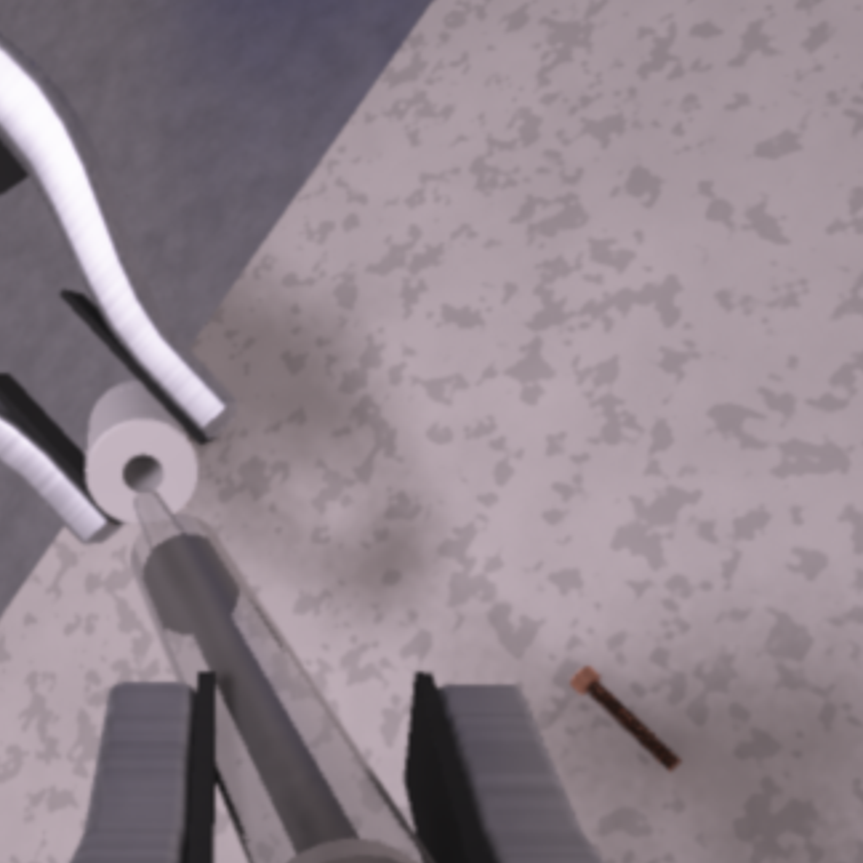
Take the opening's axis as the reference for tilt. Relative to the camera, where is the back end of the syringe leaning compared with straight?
Toward the camera

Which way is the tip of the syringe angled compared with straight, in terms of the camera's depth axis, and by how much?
Away from the camera, 4°

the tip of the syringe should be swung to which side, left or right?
right

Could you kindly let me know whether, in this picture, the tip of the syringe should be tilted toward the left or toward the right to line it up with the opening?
The tip should be tilted toward the right.

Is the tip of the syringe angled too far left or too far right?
Too far left

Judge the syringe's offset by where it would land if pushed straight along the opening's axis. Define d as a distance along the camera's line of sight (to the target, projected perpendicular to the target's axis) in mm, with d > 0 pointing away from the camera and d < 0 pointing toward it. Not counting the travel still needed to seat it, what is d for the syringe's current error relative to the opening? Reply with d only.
-4.8

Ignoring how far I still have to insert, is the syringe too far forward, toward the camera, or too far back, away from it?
It's too far forward.

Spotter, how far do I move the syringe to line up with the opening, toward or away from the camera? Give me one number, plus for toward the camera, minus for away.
-4.8 mm
